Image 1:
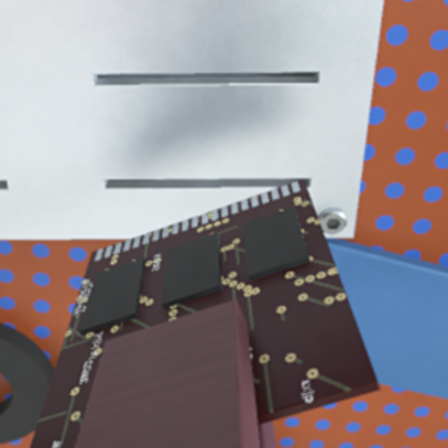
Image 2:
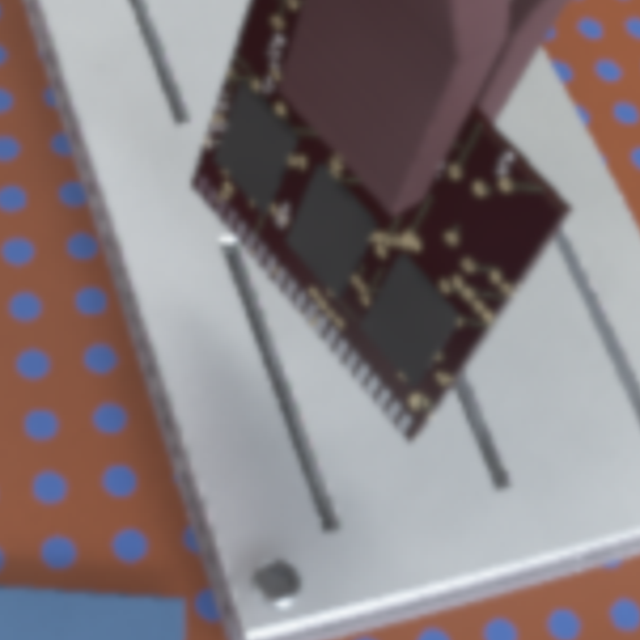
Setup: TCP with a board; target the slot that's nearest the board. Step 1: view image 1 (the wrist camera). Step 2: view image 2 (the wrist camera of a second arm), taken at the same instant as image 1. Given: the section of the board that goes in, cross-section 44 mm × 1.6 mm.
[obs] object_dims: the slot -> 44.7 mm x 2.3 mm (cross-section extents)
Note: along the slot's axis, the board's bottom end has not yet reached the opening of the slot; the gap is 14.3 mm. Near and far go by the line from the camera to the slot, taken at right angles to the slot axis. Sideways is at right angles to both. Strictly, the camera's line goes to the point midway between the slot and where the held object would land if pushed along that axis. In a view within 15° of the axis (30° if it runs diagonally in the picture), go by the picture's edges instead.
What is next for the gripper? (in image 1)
Swing the board's tail end 4 deg away from the camera, pivoting on its leading end. Roll it 21 deg clockwise, as seen from its tail end. Shift the board 2.0 mm right and 0.9 mm away from the camera. Then push it straight in.
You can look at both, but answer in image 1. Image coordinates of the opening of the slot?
[207, 184]
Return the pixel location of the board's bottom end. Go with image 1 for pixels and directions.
[196, 219]
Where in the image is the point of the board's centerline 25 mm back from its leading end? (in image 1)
[194, 305]
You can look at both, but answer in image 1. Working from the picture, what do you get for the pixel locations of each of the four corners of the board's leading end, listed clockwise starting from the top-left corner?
[93, 250], [302, 178], [305, 185], [96, 257]
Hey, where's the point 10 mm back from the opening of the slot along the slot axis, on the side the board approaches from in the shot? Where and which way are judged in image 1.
[206, 210]
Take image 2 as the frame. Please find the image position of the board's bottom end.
[300, 307]
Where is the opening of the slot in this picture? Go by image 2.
[278, 378]
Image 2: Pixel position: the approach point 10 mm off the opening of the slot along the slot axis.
[292, 340]
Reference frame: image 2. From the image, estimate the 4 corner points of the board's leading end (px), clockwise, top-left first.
[190, 187], [200, 182], [416, 436], [407, 442]
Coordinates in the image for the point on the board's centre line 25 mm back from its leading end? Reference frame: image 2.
[357, 188]
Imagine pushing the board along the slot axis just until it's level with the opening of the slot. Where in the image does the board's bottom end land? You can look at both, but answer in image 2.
[281, 364]
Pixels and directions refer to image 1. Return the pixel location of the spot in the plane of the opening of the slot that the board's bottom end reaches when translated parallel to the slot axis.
[198, 180]
